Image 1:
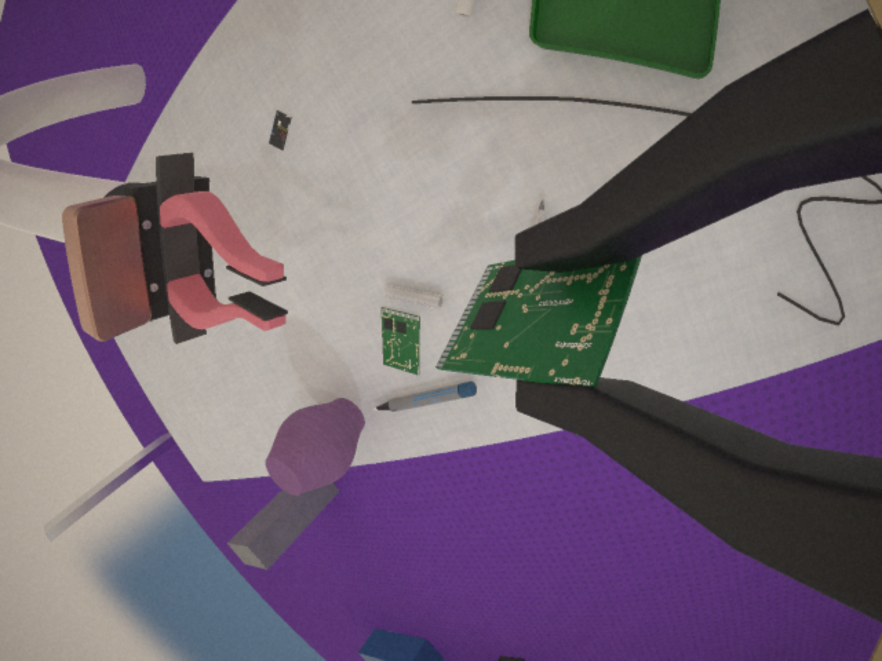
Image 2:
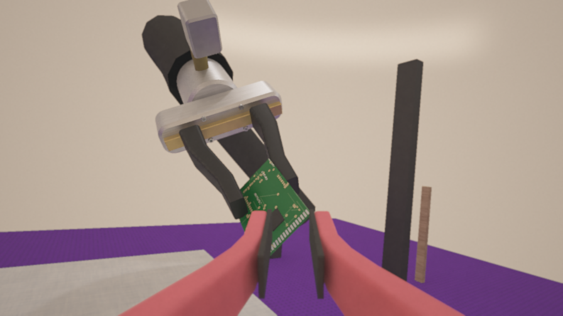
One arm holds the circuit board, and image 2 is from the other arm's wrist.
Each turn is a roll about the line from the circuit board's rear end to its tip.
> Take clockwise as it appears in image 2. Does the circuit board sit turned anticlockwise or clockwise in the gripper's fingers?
Anticlockwise

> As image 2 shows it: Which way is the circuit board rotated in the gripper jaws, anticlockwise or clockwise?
Anticlockwise

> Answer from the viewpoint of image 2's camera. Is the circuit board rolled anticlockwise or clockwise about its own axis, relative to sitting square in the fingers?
Anticlockwise
